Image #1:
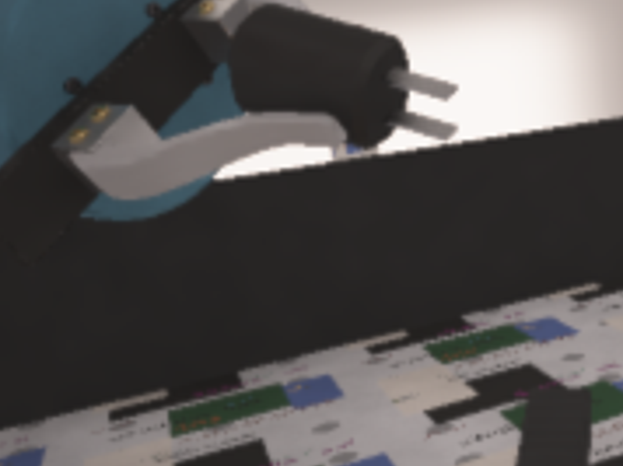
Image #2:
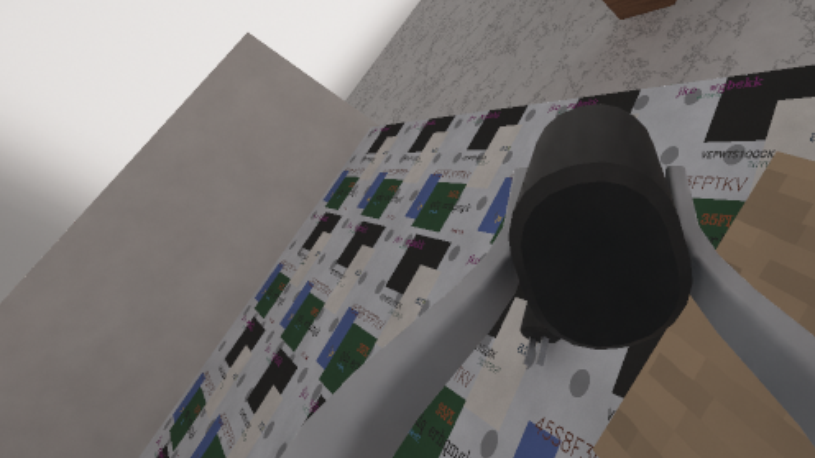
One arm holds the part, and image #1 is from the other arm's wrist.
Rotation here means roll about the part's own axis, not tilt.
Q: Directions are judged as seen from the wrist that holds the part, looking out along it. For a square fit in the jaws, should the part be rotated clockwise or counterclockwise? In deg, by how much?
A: 14.6 deg clockwise
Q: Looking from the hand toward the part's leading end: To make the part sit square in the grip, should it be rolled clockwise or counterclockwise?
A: Clockwise
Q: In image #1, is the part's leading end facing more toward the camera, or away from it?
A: Toward
